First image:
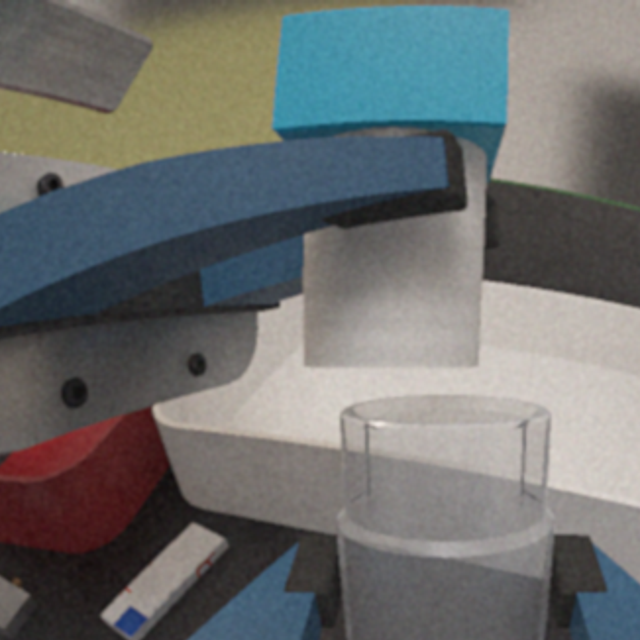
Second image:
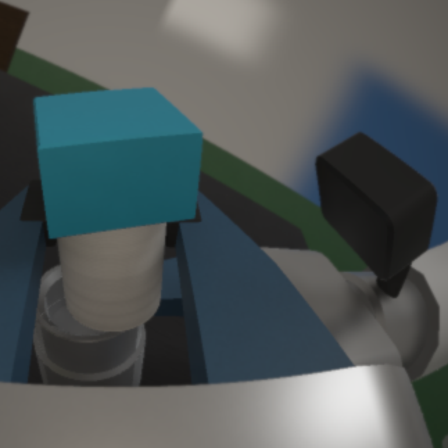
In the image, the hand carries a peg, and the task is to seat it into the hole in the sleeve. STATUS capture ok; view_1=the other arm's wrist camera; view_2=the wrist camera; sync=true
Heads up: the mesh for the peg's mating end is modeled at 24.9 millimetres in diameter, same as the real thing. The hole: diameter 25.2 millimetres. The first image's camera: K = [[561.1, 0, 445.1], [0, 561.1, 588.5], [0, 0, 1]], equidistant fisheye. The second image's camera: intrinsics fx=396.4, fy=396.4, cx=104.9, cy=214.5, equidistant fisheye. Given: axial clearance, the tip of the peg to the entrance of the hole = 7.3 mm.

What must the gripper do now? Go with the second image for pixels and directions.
Move the peg 7.0 mm left and 6.7 mm to the far side. Then guide it straight in.
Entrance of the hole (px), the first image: (445, 407)
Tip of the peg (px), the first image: (391, 364)
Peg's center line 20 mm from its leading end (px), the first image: (394, 228)
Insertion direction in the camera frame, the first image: [0.00, 0.89, 0.45]
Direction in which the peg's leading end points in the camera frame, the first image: [-0.03, 0.90, 0.43]
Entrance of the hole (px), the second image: (87, 295)
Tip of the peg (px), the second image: (112, 295)
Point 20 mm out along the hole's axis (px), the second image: (84, 242)
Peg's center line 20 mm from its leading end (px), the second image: (111, 234)
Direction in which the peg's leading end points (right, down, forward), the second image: [0.03, 0.83, 0.56]
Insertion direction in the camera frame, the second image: [0.00, 0.81, 0.58]
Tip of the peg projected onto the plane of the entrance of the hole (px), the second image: (112, 312)
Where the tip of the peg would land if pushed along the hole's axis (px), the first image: (392, 413)
